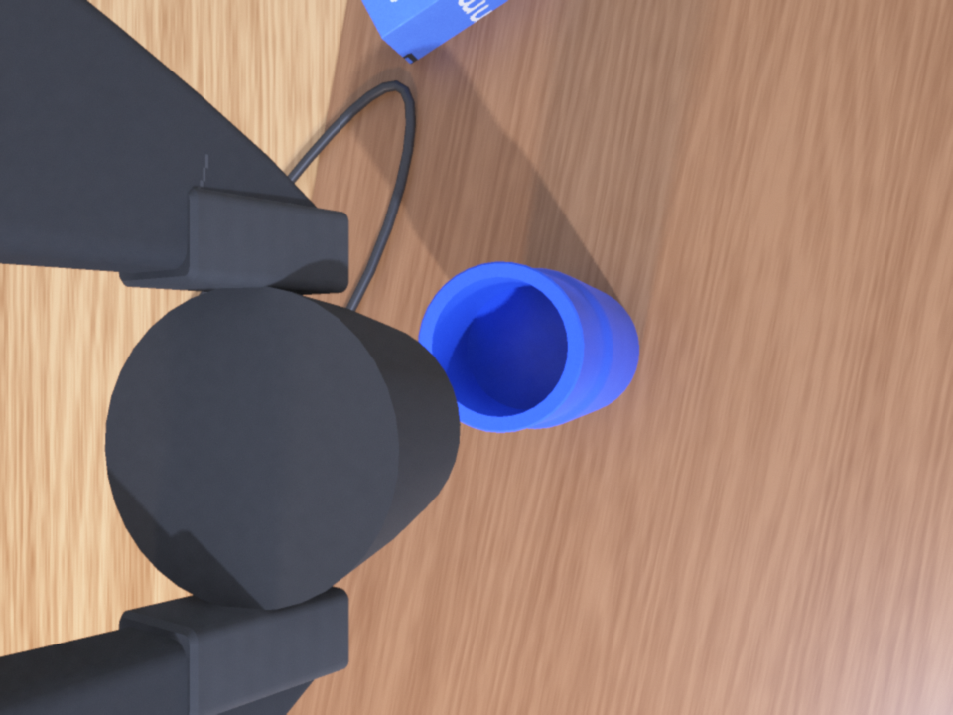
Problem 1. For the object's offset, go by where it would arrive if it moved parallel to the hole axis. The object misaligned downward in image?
Yes
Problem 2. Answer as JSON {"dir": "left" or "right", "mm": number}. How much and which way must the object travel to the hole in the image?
{"dir": "left", "mm": 4}
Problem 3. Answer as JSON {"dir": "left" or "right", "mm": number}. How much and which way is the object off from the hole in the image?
{"dir": "right", "mm": 4}
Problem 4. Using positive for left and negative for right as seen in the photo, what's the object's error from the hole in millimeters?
-4 mm
